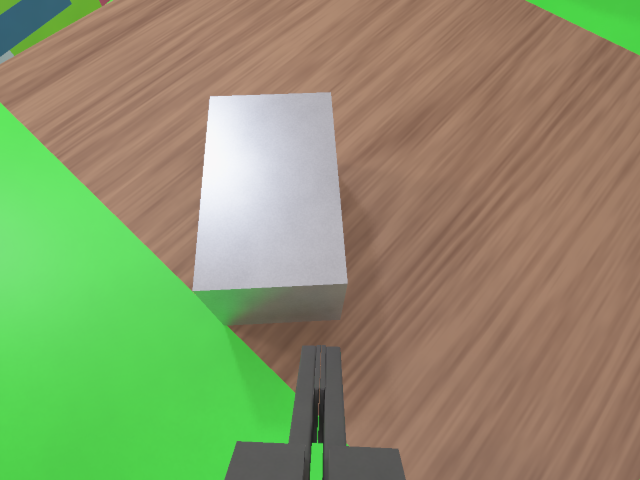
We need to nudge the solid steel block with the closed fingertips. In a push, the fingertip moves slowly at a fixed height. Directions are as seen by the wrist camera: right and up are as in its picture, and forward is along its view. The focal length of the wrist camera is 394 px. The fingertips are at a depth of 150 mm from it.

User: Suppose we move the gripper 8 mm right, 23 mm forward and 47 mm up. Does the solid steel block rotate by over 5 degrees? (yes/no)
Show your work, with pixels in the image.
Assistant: The push goes from (320, 368) to (337, 243).
In the image, it goes mostly up.
The center of mass is at (276, 210). Projected to the push's height, it's at (273, 193).
The push's line passes right of the center of mass.
Pushing up, right of the center of mass, turns it counterclockwise.
Answer: yes
